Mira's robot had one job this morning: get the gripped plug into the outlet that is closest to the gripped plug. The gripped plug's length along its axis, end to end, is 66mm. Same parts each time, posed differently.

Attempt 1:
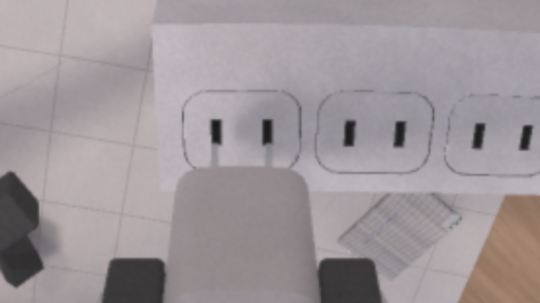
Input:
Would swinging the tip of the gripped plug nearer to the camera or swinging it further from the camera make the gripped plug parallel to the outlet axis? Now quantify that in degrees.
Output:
0.0°
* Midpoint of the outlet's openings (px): (241, 132)

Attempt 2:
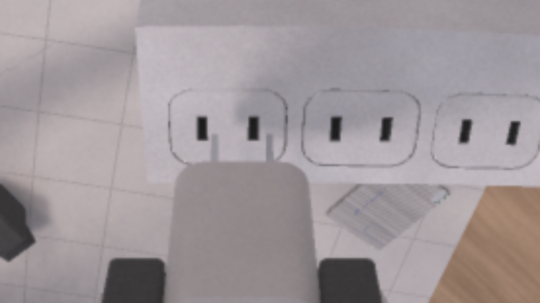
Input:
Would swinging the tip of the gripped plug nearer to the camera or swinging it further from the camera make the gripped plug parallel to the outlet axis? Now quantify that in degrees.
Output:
Nearer, 3.7°
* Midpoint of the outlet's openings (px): (227, 128)

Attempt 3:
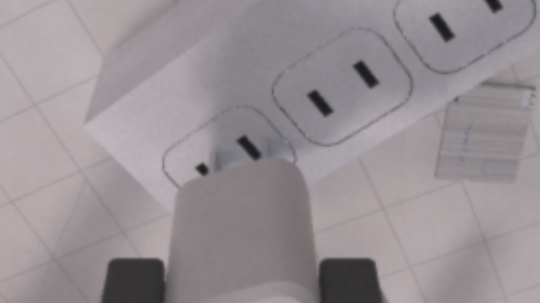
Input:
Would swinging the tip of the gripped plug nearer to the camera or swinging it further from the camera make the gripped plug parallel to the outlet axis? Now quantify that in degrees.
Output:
Nearer, 3.0°
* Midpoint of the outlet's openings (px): (228, 161)

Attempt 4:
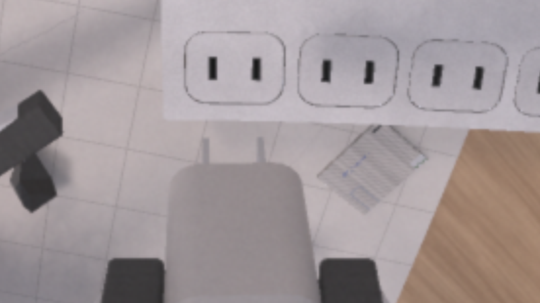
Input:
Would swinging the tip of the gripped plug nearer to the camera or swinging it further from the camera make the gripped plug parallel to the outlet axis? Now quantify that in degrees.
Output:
Further, 2.2°
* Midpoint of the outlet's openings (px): (234, 68)

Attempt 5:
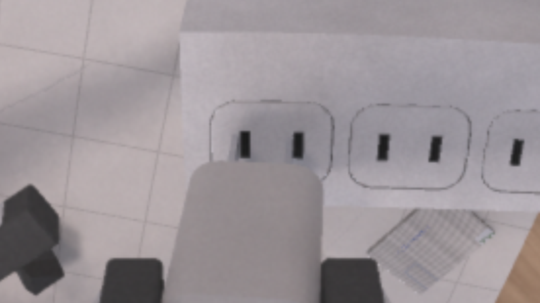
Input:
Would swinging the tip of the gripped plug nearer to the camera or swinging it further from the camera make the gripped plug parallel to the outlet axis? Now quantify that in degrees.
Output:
Further, 2.1°
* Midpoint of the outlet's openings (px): (271, 144)

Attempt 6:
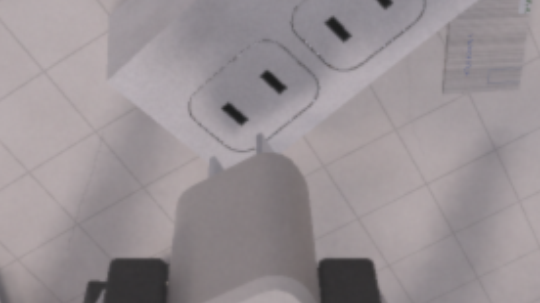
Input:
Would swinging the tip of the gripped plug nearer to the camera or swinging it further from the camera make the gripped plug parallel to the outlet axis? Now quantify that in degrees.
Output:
Nearer, 6.2°
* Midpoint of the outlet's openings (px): (254, 98)

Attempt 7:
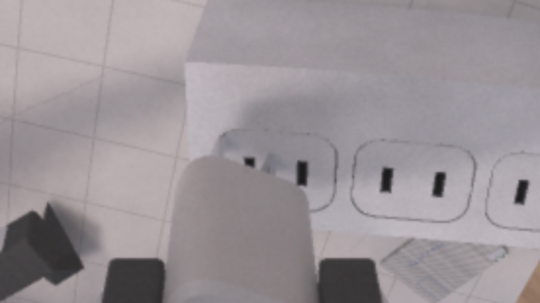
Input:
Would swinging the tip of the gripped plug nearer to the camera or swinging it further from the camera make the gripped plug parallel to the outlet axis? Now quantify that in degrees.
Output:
Nearer, 6.5°
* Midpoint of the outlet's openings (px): (275, 171)
